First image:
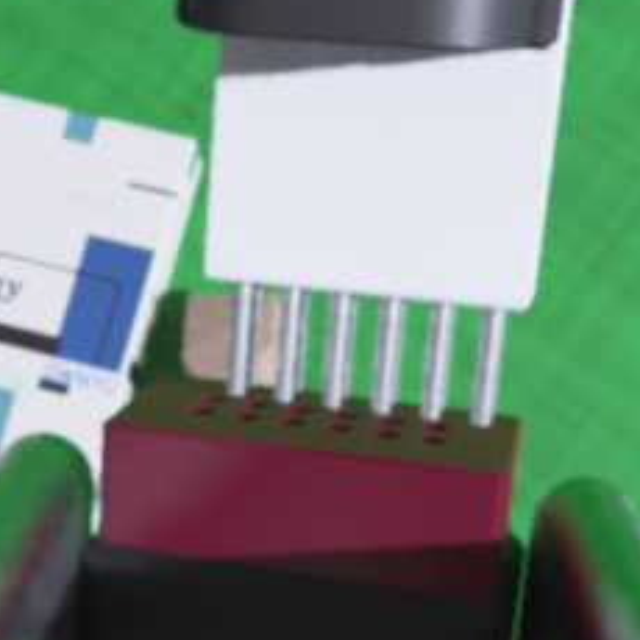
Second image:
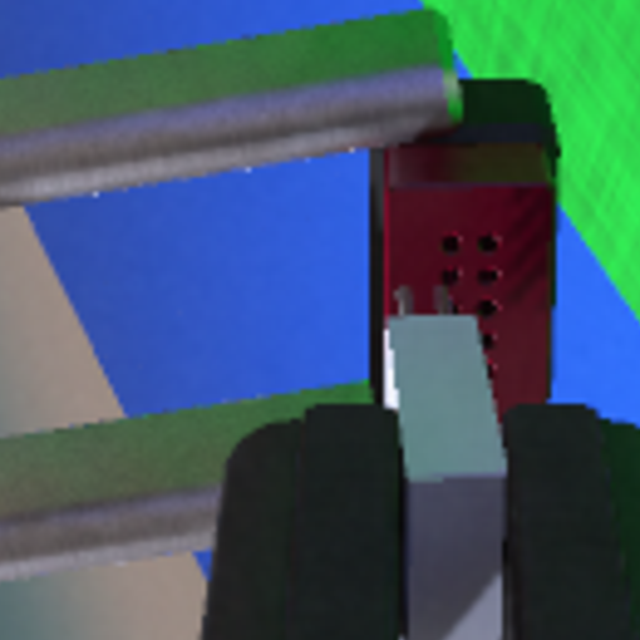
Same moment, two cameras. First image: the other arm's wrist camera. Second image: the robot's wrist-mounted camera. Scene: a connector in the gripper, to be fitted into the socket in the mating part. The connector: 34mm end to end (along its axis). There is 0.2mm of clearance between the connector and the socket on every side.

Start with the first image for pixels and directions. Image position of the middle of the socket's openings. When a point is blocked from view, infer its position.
(319, 418)
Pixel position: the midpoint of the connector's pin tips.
(359, 402)
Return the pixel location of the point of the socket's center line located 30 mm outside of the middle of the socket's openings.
(354, 2)
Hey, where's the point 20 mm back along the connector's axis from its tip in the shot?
(387, 116)
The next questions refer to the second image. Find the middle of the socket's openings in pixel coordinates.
(468, 325)
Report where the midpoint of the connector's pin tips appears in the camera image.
(422, 372)
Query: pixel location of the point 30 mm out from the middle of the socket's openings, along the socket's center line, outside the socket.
(489, 503)
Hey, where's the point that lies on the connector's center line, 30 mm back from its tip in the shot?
(450, 559)
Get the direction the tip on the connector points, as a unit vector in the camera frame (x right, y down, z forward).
[-0.06, -0.38, 0.92]
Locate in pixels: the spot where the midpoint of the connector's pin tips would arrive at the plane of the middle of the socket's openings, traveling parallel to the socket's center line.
(421, 357)
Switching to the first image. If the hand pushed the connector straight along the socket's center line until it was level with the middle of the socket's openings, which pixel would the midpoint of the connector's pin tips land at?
(355, 440)
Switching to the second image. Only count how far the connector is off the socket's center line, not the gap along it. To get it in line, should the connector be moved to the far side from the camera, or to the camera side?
To the camera side, 3.2 mm.
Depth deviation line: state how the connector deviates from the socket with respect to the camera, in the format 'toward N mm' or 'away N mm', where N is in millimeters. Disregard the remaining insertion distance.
away 3.2 mm
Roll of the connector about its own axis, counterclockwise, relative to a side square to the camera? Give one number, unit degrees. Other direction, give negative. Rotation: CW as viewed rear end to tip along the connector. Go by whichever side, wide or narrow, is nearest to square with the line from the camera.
-8
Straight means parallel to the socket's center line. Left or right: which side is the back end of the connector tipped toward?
Right
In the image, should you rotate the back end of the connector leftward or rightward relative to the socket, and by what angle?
Leftward, 3°
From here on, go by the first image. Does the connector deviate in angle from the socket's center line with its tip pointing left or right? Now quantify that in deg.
0°
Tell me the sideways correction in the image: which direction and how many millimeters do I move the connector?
Left, 2.9 mm
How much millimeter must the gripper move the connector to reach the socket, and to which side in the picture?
2.9 mm to the left
